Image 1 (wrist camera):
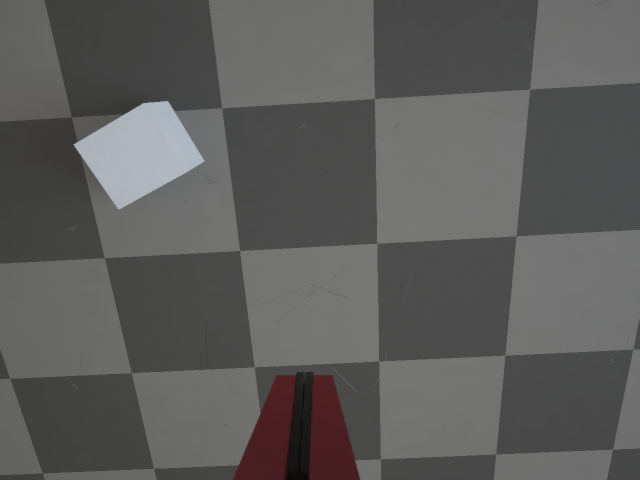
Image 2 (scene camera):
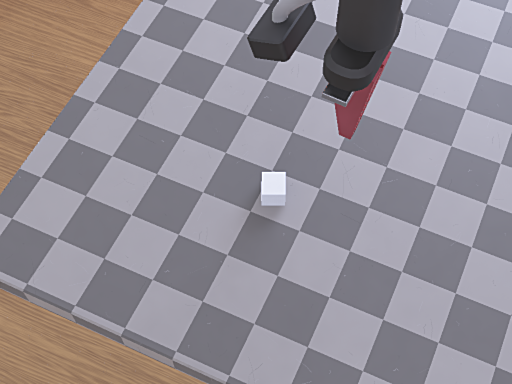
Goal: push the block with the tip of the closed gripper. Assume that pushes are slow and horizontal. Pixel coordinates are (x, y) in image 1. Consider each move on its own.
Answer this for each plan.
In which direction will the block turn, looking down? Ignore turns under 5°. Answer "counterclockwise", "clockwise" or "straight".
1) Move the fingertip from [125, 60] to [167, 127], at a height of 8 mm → clockwise
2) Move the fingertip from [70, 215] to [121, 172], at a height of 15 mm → straight
